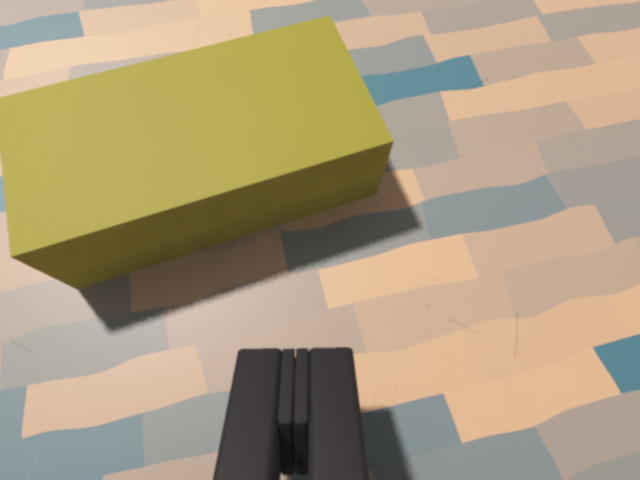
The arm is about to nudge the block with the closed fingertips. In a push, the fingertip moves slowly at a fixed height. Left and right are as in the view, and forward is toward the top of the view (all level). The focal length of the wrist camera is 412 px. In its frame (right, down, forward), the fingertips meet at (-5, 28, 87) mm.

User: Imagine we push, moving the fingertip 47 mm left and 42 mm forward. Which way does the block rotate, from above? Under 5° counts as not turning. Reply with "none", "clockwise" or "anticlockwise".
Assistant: clockwise

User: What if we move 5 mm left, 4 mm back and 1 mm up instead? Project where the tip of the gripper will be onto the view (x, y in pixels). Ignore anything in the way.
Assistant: (273, 397)
